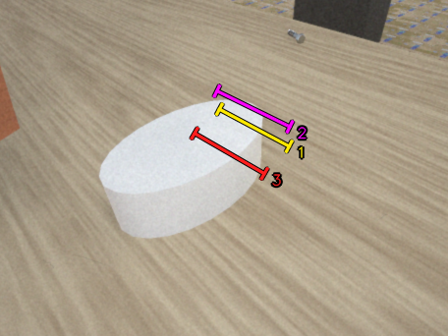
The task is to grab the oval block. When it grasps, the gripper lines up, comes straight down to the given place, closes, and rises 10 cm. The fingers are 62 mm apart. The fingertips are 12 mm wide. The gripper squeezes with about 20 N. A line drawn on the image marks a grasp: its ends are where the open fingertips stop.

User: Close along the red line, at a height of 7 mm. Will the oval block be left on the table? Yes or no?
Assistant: No
